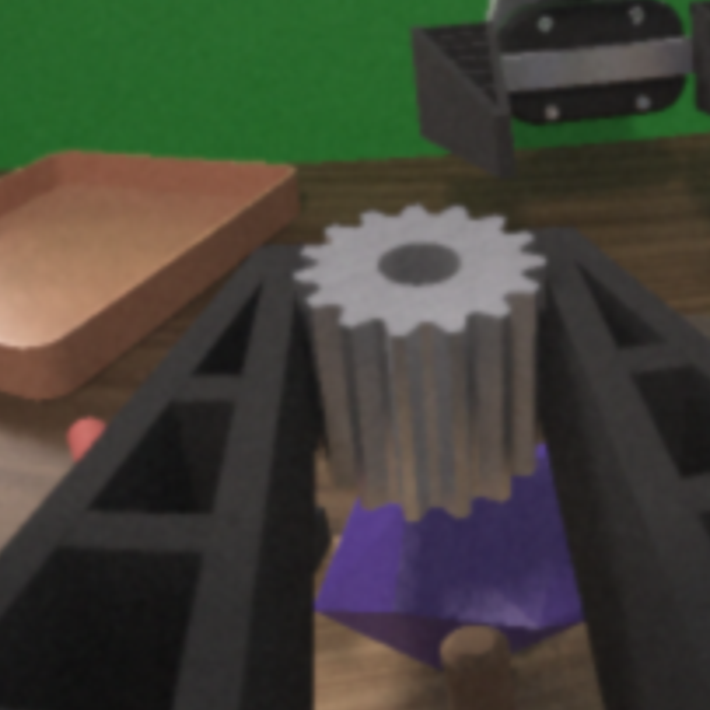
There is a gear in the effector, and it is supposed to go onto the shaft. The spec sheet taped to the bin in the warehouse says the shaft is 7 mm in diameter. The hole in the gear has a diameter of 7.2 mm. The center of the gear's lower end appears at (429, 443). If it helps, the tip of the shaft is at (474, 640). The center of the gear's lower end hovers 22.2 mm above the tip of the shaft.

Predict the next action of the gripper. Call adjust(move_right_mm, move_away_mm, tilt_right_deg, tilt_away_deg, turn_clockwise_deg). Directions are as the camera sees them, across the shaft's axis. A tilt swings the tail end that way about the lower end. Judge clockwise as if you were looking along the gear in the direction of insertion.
adjust(1.8, -6.3, -3, 7, 0)
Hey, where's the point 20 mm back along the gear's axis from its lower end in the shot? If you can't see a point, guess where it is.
(420, 272)
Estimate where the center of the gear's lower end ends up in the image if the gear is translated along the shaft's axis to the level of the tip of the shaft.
(451, 602)
